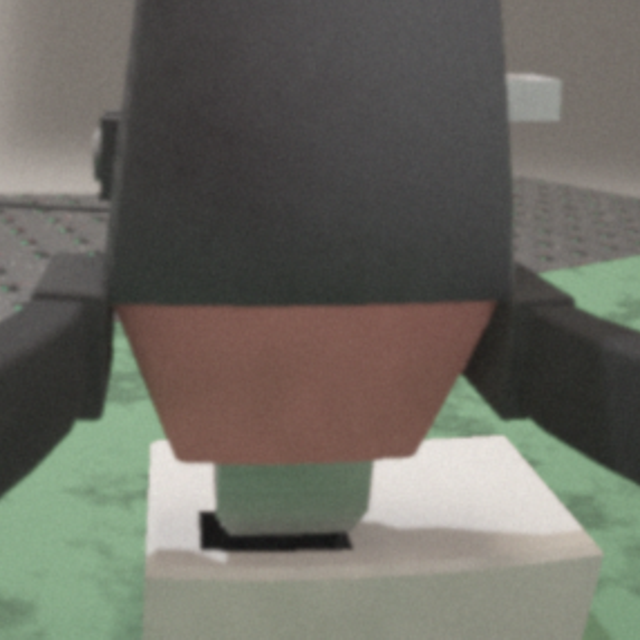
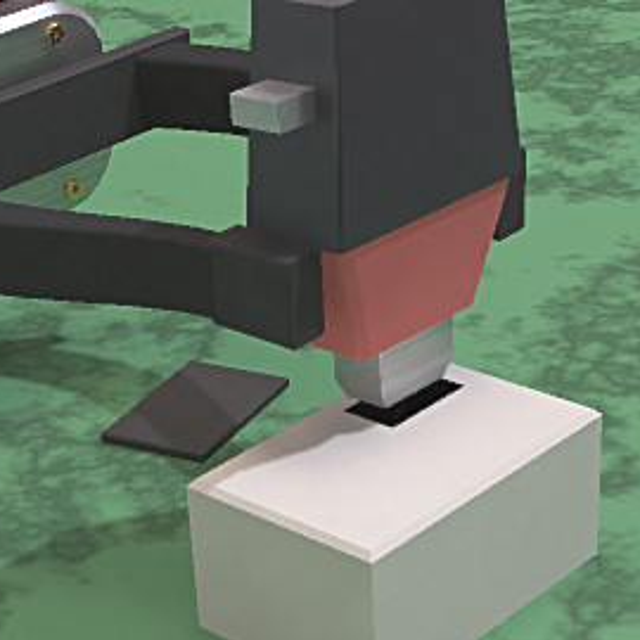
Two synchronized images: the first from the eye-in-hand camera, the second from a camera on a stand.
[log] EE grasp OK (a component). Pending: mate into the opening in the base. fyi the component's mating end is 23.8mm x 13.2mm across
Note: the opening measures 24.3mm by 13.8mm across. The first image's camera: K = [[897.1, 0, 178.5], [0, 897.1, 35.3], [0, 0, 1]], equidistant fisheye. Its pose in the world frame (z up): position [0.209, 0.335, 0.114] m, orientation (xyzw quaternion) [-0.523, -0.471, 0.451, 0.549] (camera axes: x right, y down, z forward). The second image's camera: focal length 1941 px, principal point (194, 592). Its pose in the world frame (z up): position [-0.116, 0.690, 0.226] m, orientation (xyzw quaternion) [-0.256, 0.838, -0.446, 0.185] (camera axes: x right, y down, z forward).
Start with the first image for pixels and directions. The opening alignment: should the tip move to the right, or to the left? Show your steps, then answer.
Tip at (287, 515), opening at (273, 530)
Gap along the axis ≈ 3.4 mm
Pushed straight in, it lands at (285, 533)
Its miss has a component of 11.9 px to the right
Scale that way ≈ 6.16 px/mm
Offset = 11.9 / 6.16 = 1.9 mm
Answer: left

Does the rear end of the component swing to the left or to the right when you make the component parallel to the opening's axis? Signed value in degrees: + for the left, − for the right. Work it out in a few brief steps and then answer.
Tip at (287, 515)
50 mm back along its center line: (305, 220)
If it were straight, that would be at (311, 218)
The difference has a component of 5.8 px to the left
At about 6.81 px/mm, that's 5.8 / 6.81 = 0.9 mm
Its rear end leans asin(0.9 / 50) = 1° that way, so its tip points to the right
Answer: -1

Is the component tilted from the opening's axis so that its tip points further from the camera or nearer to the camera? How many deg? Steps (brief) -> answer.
Tip at (287, 515)
50 mm back along its center line: (305, 220)
If it were straight, that would be at (311, 218)
The difference has a component of 2.5 px nearer to the camera
At about 1.27 px/mm, that's 2.5 / 1.27 = 2.0 mm
Its rear end leans asin(2.0 / 50) = 2° that way, so its tip points further from the camera
Answer: further, 2°
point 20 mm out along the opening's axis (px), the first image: (283, 423)
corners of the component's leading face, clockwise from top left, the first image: (224, 500), (340, 497), (352, 530), (228, 534)
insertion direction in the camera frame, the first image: [-0.04, 1.00, -0.01]
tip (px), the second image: (395, 385)
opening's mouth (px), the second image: (404, 398)
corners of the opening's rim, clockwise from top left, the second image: (342, 410), (415, 369), (465, 385), (392, 428)
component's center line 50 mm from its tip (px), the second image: (385, 156)
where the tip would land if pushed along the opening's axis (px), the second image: (395, 400)

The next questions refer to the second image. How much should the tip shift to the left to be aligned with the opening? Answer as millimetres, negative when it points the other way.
-1.8

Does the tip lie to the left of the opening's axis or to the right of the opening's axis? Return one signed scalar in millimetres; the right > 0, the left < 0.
-1.8
